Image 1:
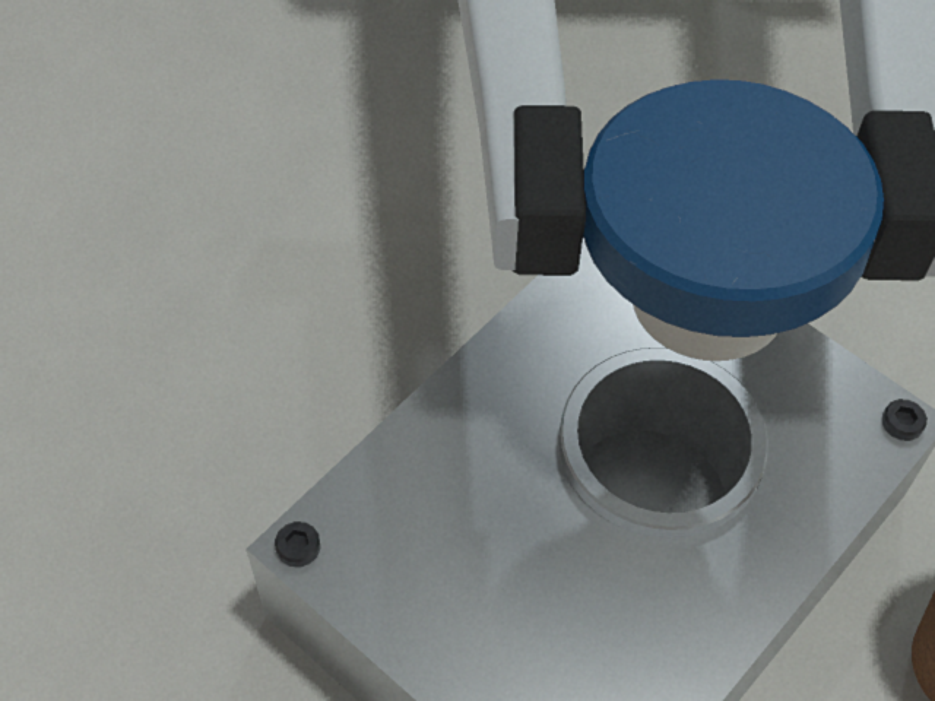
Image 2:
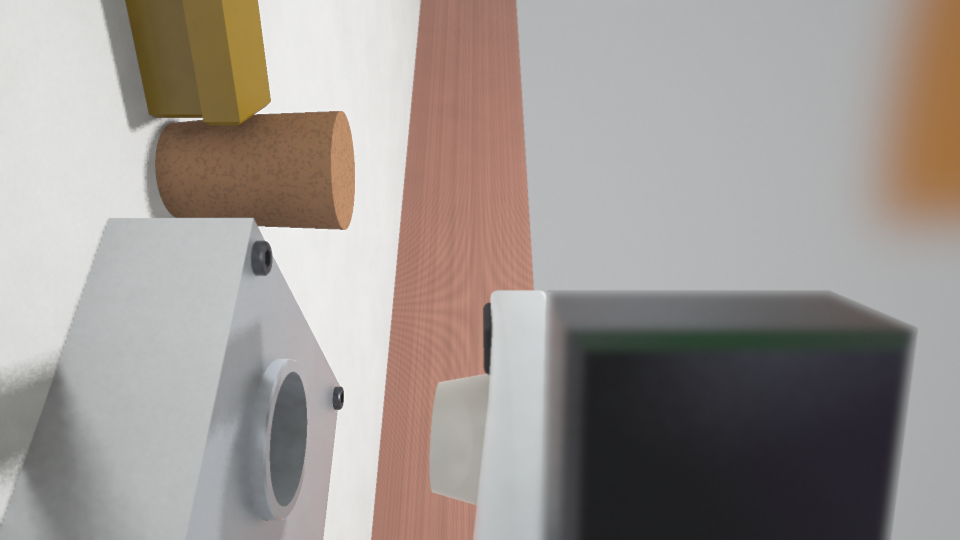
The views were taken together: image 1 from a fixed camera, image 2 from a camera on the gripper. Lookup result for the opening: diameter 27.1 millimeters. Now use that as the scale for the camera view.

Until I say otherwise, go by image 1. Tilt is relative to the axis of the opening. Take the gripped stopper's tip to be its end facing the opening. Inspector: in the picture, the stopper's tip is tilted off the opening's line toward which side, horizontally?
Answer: Right
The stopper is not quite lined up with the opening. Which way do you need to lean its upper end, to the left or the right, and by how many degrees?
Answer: To the right, 2°
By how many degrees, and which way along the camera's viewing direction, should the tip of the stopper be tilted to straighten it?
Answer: 3° away from the camera
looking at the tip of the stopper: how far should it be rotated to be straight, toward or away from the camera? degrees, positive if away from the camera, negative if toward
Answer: +3°
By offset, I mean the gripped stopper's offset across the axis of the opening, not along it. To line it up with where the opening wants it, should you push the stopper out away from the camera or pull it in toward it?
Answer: Pull in
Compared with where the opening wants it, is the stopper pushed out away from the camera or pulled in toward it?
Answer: Pushed out
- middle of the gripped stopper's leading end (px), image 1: (708, 298)
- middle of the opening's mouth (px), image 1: (664, 433)
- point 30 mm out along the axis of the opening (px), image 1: (693, 328)
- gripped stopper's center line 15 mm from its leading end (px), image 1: (723, 227)
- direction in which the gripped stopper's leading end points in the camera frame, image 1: [0.01, 0.58, 0.81]
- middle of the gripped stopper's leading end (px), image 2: (436, 436)
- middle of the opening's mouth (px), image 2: (290, 437)
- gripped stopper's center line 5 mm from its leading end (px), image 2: (461, 437)
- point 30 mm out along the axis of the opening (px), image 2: (434, 437)
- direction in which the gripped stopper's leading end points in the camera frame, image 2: [-1.00, -0.03, 0.05]
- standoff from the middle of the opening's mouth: 30.7 mm
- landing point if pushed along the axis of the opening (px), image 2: (283, 436)
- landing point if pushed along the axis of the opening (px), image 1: (677, 409)
